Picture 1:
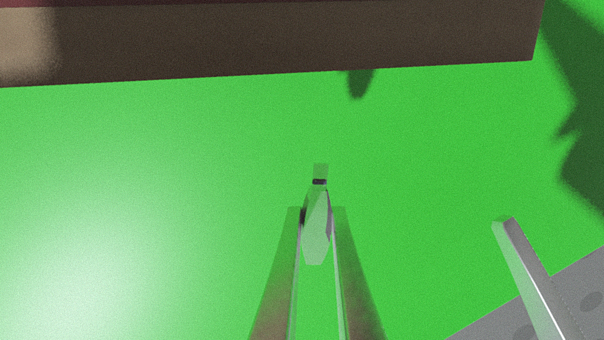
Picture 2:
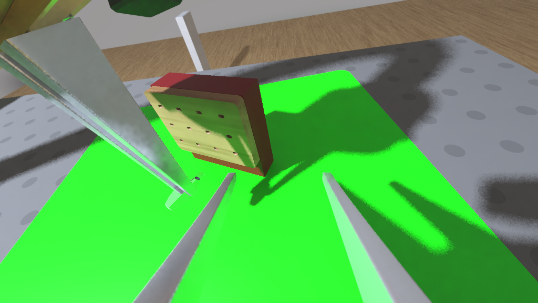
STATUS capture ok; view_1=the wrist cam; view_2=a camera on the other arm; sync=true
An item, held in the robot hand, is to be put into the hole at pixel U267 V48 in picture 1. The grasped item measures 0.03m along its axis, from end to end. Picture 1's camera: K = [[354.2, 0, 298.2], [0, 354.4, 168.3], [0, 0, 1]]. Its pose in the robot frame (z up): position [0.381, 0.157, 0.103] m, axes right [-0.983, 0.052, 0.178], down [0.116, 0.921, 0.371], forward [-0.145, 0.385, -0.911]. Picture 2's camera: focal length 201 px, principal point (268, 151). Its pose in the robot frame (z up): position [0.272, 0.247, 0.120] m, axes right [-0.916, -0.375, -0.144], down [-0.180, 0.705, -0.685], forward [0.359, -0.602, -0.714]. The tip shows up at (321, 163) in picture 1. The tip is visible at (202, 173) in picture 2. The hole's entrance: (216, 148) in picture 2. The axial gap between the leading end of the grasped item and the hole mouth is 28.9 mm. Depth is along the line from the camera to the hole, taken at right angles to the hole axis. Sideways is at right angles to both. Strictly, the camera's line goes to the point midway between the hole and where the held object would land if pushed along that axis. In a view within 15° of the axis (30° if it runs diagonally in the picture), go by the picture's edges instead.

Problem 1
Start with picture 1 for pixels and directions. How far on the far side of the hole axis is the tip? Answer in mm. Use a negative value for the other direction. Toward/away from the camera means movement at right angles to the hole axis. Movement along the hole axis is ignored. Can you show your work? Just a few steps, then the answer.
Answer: Picture 1: tip at (321, 163), hole at (267, 48)
Picture 2: tip at (202, 173), hole at (216, 148)
Let g be the gap along the axis, d the offset away from picture 1's camera, and s the offset to the right in picture 1
s ≈ 12.8 mm
In picture 1 it looks 29.3 mm out along the axis: 1.0 g - 0.06 d = 29.3
In picture 2 it looks 3.0 mm across the axis (right is positive): 0.79 d + 0.62 s = 3.0
Solving: g = 28.9 mm, d = -6.2 mm
Answer: -6.2
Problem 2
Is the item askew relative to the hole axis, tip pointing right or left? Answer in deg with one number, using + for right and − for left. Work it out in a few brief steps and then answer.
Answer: Tip at (321, 163)
20 mm back along its center line: (315, 231)
If it were straight, that would be at (321, 228)
The difference has a component of 6.5 px left
At about 3.51 px/mm, that's 6.5 / 3.51 = 1.9 mm
Its back end leans asin(1.9 / 20) = 5° that way, so its tip points right
Answer: 5
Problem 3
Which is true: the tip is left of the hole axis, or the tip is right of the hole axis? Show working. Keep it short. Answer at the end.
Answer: Tip at (321, 163), hole at (267, 48)
Gap along the axis ≈ 28.9 mm
Pushed straight in, it lands at (320, 48)
Its miss has a component of 53.1 px right
Scale that way ≈ 4.13 px/mm
Offset = 53.1 / 4.13 = 12.9 mm
Answer: right
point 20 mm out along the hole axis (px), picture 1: (272, 126)
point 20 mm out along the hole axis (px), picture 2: (201, 167)
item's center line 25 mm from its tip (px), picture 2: (174, 201)
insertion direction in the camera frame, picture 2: [0.40, -0.70, 0.59]
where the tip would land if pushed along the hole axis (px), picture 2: (224, 144)
